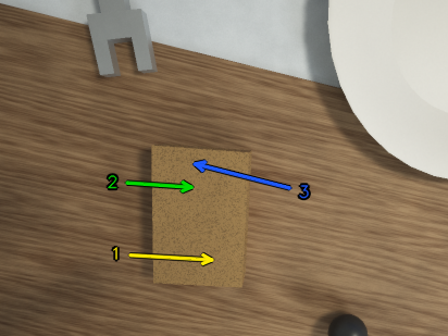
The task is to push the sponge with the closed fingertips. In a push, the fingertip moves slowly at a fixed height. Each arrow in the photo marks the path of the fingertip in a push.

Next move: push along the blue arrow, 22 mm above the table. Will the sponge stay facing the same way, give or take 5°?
No.
